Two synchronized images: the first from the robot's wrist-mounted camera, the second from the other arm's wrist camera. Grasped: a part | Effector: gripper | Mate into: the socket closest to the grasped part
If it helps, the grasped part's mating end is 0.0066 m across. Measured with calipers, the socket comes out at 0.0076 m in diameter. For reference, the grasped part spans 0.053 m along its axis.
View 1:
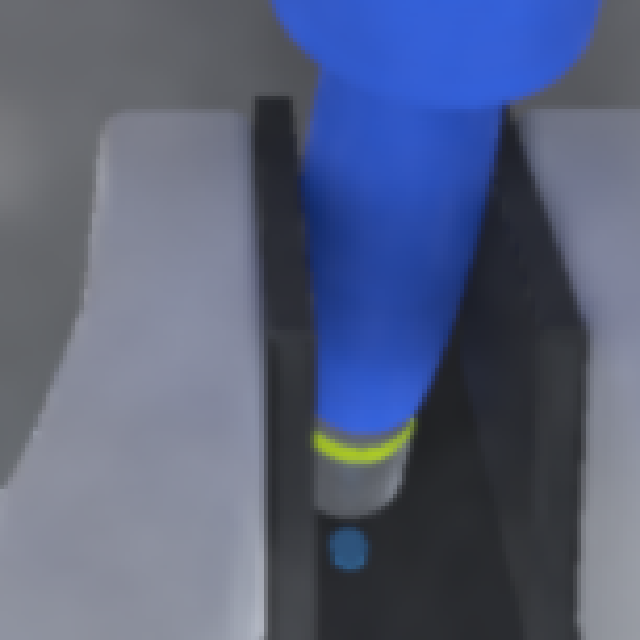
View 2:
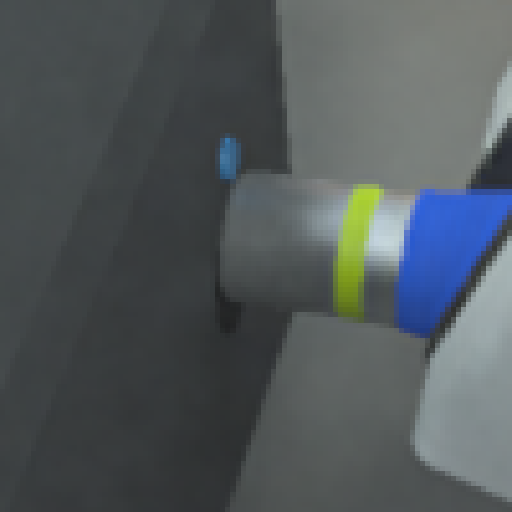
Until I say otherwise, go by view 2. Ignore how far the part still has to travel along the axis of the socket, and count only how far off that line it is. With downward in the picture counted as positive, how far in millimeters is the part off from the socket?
-1 mm

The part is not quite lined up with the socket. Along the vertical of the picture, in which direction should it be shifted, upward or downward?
Downward

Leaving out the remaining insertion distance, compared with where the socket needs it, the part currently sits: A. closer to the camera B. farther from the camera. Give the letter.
A

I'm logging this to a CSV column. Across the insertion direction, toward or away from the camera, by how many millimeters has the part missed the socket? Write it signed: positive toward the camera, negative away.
1

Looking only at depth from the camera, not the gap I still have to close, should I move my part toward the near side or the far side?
Toward the far side.

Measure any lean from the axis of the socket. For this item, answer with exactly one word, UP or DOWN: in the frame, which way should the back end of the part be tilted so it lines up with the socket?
UP

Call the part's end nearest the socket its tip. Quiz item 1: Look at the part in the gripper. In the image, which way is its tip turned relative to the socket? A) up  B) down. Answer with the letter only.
A

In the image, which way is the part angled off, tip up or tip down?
Tip up
